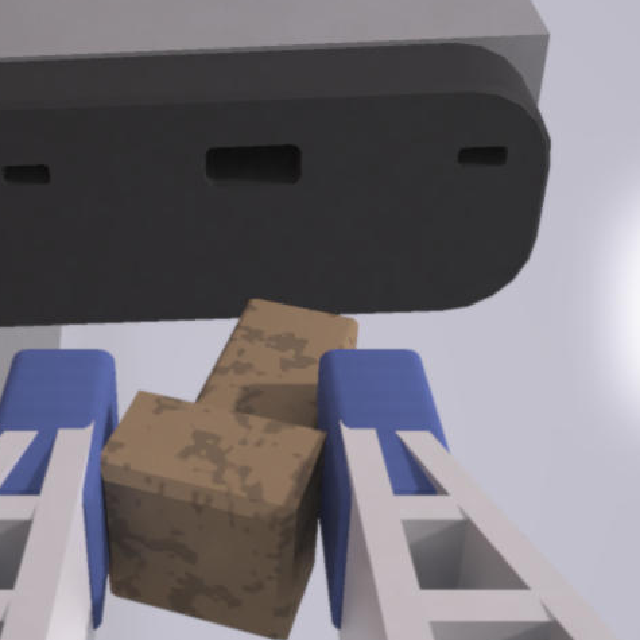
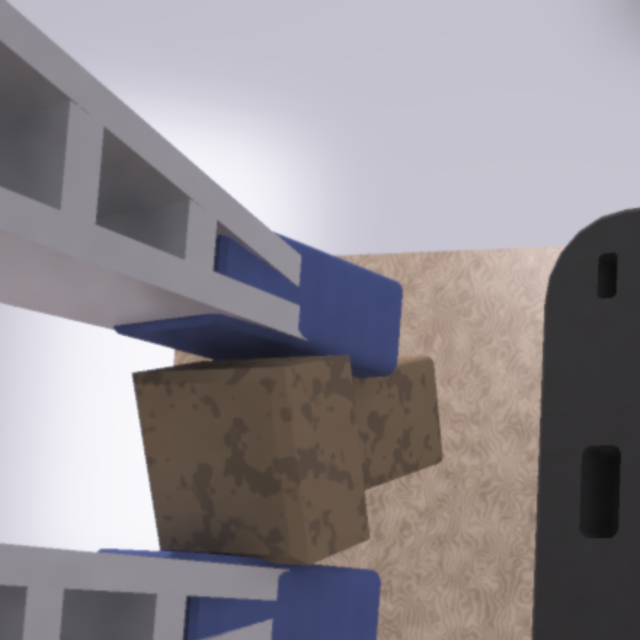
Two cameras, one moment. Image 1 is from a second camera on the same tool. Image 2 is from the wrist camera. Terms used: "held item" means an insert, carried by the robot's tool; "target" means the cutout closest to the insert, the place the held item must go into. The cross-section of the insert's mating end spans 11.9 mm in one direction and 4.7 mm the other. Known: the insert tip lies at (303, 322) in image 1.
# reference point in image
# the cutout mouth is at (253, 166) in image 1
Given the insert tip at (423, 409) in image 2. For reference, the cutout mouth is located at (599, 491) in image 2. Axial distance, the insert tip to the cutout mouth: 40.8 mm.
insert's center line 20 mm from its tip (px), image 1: (246, 445)
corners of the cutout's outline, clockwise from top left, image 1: (203, 147), (302, 143), (301, 183), (205, 187)
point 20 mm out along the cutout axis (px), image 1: (258, 247)
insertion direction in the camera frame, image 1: [-0.01, -0.68, 0.74]
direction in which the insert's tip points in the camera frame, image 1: [0.32, -0.64, 0.69]
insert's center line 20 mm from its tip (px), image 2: (316, 439)
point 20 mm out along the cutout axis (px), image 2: (537, 471)
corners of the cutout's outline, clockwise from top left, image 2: (582, 446), (621, 444), (618, 538), (578, 538)
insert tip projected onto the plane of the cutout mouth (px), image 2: (575, 464)
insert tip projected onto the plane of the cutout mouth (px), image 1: (283, 138)
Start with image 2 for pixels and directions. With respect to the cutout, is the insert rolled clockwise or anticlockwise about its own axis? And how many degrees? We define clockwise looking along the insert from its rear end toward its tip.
2 degrees clockwise
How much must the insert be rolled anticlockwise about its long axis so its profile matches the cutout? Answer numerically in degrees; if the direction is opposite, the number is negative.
2
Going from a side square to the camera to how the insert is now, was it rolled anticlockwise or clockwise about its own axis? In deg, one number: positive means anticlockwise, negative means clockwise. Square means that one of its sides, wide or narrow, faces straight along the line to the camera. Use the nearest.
-13
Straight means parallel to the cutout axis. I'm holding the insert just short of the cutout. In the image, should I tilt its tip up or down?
Down
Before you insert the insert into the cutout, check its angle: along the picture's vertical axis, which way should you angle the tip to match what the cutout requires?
Down
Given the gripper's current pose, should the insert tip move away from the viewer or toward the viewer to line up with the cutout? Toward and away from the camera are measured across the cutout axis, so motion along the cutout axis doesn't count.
toward
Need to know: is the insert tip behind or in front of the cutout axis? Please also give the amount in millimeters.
5.0 mm behind
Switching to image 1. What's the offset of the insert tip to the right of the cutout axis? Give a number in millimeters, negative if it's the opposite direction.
4.3
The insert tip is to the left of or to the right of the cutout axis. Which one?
right
